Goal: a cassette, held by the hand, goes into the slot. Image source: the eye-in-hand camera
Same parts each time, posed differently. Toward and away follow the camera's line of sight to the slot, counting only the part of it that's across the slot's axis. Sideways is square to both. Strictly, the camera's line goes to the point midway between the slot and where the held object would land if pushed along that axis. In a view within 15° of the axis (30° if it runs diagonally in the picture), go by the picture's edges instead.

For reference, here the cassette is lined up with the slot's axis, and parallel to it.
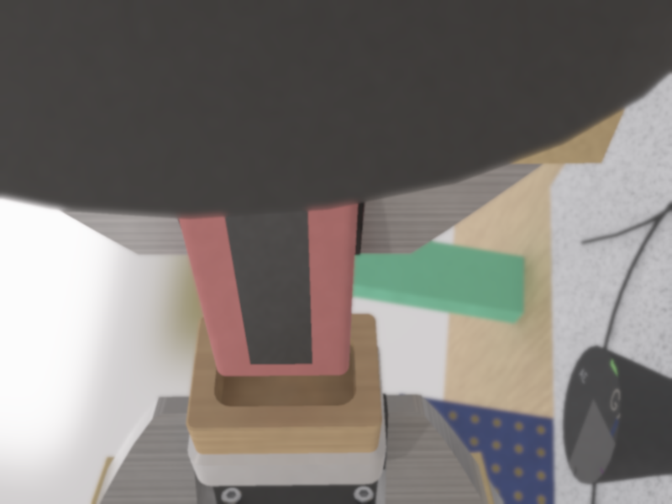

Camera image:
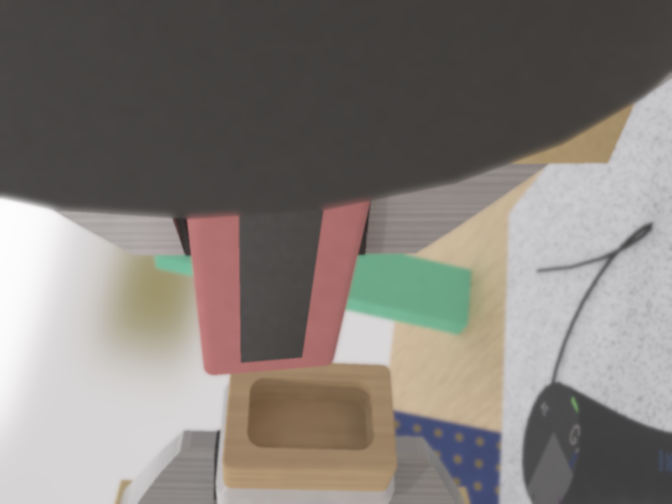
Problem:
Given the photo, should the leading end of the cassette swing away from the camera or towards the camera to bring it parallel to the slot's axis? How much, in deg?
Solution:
Towards, 2.5 degrees
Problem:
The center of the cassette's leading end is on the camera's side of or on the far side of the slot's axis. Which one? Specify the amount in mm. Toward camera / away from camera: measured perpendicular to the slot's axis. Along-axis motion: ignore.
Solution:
Far side, 0.8 mm
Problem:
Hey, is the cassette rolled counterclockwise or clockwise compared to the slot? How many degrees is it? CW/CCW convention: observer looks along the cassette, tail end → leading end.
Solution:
Counterclockwise, 7.8 degrees
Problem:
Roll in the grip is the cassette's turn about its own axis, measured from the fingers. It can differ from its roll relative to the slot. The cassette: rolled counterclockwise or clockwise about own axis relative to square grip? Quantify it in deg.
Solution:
Counterclockwise, 7.6 degrees

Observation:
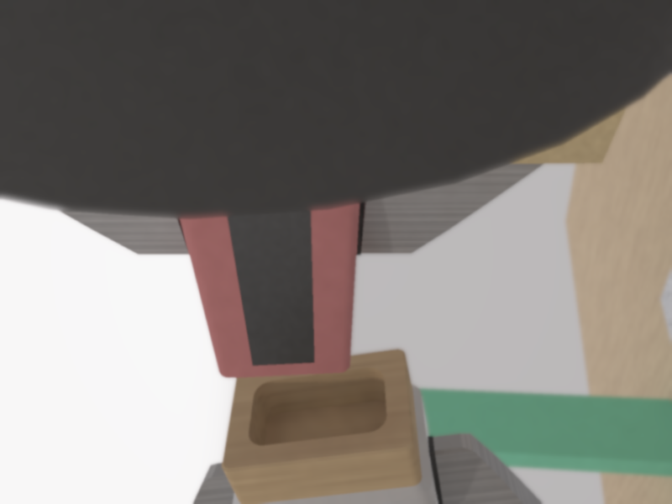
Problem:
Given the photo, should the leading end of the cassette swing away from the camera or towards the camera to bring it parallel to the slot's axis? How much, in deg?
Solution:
Towards, 17.7 degrees
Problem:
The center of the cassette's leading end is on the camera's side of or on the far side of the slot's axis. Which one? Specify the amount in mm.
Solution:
Far side, 2.3 mm
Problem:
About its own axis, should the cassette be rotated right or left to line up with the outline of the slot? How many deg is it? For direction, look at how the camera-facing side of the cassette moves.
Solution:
Left, 2.6 degrees
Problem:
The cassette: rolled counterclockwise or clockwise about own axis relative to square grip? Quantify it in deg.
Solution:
Counterclockwise, 2.6 degrees

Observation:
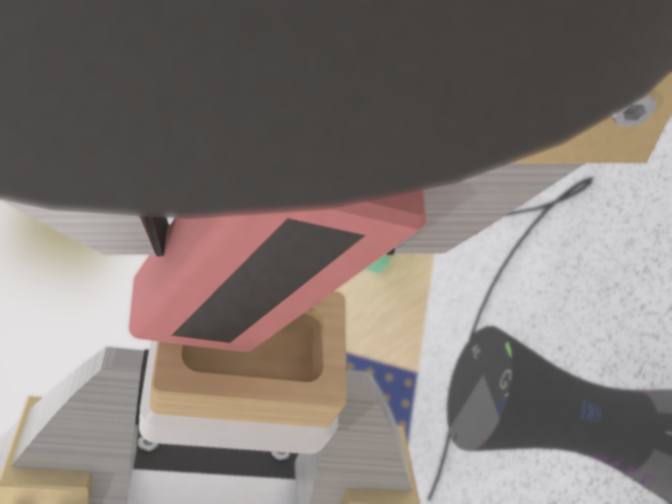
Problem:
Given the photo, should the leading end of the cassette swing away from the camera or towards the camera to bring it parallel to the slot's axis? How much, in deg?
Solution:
Towards, 3.8 degrees
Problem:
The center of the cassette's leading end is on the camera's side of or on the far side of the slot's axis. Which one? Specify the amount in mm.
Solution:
0.0 mm
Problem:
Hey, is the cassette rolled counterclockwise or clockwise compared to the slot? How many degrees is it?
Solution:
Counterclockwise, 4.2 degrees
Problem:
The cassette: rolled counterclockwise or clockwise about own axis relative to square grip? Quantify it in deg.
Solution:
Counterclockwise, 1.1 degrees

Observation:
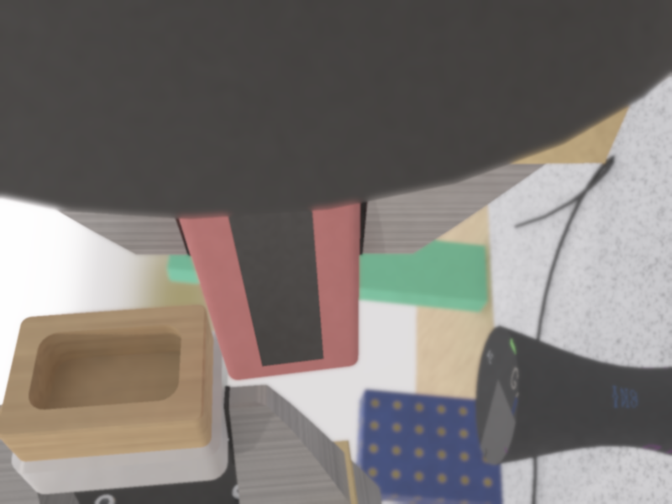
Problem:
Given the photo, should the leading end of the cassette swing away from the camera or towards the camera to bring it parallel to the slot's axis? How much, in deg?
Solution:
Towards, 0.1 degrees
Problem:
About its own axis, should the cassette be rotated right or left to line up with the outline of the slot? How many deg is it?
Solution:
Left, 2.0 degrees
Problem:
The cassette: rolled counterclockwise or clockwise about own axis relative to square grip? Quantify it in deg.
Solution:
Counterclockwise, 6.3 degrees

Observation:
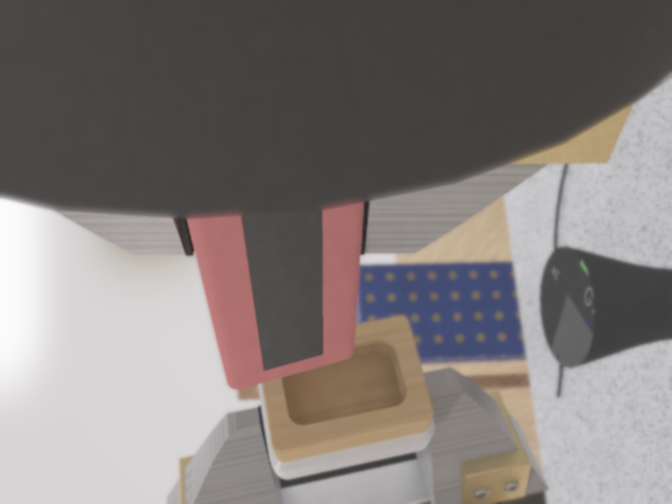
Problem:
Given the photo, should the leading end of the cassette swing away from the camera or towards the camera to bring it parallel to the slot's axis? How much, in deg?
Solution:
Away, 10.6 degrees
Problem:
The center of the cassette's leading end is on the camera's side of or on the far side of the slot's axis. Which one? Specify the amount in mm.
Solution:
Camera's side, 1.2 mm
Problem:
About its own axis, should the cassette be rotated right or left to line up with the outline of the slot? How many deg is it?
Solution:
Left, 6.3 degrees
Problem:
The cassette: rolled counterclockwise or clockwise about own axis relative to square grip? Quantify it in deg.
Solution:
Counterclockwise, 17.2 degrees

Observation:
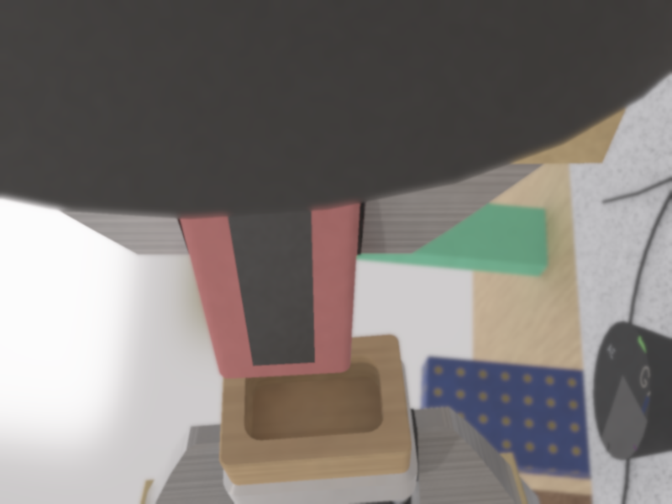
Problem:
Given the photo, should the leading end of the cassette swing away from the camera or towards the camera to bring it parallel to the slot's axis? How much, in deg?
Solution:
Away, 2.0 degrees
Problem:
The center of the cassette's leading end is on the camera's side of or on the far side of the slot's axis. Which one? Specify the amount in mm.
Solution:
Far side, 5.0 mm
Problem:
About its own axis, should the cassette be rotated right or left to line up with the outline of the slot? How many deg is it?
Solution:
Left, 0.8 degrees
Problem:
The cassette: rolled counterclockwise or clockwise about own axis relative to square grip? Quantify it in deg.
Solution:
Counterclockwise, 3.0 degrees

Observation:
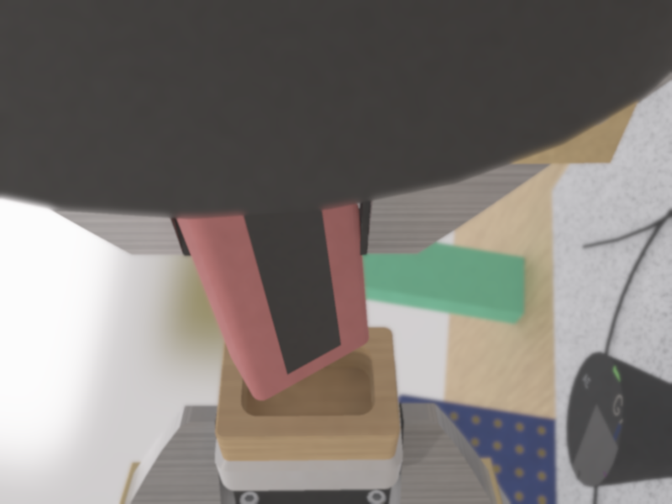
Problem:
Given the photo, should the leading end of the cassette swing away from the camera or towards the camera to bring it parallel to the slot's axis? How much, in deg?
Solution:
Away, 1.0 degrees
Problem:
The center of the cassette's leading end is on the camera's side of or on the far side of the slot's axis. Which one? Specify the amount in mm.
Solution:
Camera's side, 1.9 mm
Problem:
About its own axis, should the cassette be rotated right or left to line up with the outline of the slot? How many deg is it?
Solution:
Left, 29.6 degrees
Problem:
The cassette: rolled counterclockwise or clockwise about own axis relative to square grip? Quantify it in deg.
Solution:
Counterclockwise, 29.6 degrees
